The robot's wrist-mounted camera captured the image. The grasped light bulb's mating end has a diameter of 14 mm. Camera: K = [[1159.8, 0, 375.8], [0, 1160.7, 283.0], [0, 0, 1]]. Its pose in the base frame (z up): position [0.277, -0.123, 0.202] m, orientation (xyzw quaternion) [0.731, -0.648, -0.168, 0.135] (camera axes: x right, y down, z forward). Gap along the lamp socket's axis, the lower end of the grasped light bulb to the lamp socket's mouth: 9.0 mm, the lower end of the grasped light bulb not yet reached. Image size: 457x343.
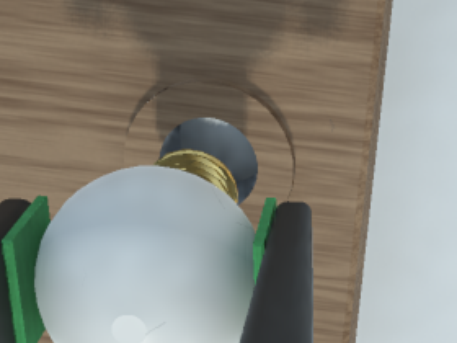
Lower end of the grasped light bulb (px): (192, 192)
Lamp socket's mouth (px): (208, 165)
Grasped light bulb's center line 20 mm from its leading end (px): (167, 245)
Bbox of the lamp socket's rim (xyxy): [159, 117, 257, 212]
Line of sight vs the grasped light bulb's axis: 22.4°
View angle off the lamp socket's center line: 22.4°
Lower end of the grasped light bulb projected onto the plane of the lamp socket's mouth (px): (204, 172)
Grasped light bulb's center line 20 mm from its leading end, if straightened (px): (159, 245)
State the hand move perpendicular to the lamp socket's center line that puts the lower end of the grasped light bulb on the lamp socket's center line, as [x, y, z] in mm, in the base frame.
[1.1, -0.5, 0.0]
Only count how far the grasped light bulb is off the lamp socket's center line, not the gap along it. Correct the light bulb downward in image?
No
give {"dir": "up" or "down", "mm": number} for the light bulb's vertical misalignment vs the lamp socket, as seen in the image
{"dir": "down", "mm": 1.1}
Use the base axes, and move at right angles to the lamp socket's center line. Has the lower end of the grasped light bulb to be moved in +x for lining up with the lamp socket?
Yes
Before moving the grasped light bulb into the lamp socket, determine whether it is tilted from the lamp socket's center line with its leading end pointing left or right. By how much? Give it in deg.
3.2° left
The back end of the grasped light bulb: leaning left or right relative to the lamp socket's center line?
Right
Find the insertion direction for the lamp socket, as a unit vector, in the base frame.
[0.00, 0.00, -1.00]
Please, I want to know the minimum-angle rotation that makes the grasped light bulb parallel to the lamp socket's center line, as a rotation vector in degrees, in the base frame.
[-3, 0, 0]
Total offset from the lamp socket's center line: 1.3 mm
